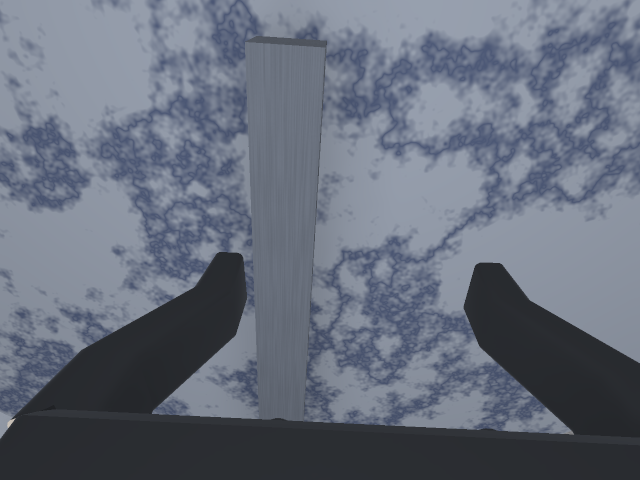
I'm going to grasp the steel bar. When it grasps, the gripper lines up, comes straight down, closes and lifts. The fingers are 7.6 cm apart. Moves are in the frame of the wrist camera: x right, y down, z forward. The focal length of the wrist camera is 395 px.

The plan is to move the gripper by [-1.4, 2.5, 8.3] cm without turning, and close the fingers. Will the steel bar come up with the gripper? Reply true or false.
true

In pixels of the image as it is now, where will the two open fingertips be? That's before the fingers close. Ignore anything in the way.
[248, 309] and [386, 314]

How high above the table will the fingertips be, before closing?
1.2 cm

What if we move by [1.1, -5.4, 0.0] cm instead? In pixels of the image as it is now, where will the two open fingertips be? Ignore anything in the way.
[277, 122] and [501, 129]

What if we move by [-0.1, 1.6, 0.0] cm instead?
[242, 325] and [465, 335]

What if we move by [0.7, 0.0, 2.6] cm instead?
[273, 272] and [461, 279]

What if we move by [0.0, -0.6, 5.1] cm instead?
[265, 256] and [427, 262]
